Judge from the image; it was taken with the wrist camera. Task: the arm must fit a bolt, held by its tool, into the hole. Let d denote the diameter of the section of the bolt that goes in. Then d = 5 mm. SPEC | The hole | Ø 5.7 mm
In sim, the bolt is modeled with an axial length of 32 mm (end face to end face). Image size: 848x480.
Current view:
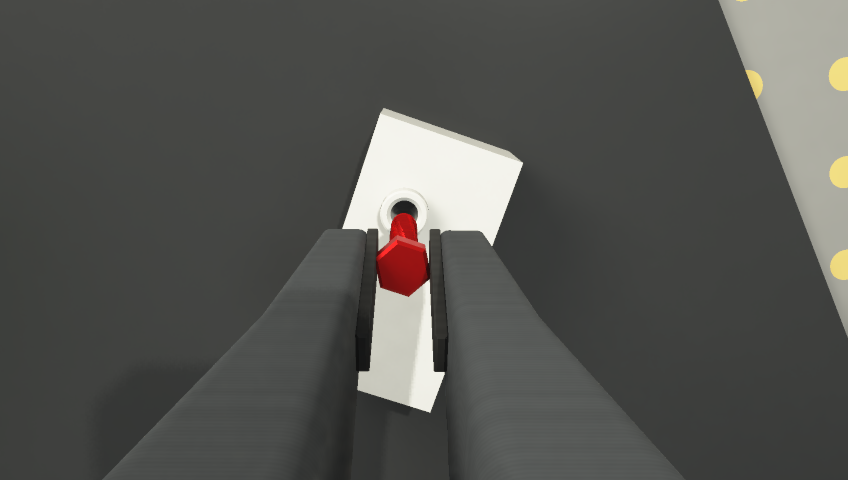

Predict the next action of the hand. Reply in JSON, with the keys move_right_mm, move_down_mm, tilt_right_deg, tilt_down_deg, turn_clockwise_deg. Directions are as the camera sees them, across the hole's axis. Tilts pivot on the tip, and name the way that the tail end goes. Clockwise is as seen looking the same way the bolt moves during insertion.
{"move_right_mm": 0.0, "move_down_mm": 0.0, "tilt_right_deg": 0, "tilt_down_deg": 0, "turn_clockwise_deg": 0}
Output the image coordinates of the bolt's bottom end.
[404, 225]
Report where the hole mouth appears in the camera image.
[404, 214]
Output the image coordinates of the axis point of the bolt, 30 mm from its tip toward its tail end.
[402, 265]
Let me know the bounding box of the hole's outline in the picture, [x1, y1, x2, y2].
[390, 201, 418, 228]
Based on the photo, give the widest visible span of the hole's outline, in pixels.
28 px
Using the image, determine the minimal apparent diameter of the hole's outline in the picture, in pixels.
27 px
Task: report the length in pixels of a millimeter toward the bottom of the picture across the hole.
4.8
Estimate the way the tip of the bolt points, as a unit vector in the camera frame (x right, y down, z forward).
[-0.02, -0.22, 0.98]
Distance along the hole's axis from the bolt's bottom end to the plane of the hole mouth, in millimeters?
Unclear from nearly end-on: roughly 8 to 25 mm. A look from the side would help.
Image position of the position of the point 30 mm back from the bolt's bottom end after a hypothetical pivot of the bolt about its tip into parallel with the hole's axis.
[402, 265]
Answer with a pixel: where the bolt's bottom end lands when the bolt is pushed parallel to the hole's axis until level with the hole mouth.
[404, 214]
